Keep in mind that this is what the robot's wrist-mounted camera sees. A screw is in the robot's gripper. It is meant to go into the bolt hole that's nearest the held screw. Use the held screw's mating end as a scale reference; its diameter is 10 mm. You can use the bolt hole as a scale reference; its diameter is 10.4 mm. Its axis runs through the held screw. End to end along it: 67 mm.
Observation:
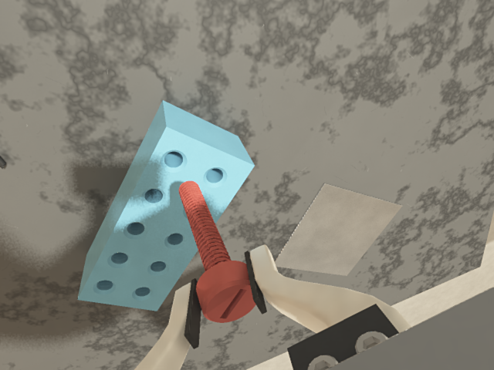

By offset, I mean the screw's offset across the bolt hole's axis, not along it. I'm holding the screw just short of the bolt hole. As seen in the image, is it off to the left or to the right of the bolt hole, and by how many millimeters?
To the right, 4.9 mm
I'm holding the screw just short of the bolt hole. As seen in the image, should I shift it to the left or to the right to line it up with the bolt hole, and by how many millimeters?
To the left, 4.9 mm
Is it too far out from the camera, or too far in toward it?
Too far in toward the camera, 1.1 mm.
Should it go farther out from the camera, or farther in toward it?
Farther out from the camera, 1.1 mm.
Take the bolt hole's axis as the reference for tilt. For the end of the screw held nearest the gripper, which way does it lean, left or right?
right
